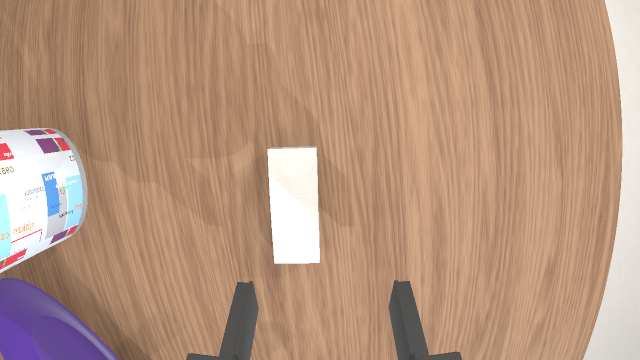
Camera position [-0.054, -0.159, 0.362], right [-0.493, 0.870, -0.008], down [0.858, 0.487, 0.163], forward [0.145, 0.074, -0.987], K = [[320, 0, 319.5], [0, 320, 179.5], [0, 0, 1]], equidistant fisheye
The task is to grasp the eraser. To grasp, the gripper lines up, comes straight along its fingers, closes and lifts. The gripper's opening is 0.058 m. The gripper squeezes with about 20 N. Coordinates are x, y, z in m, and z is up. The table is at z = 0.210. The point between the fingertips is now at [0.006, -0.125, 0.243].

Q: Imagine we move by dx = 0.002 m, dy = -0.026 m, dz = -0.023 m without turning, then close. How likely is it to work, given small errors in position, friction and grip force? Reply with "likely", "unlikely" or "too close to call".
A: too close to call
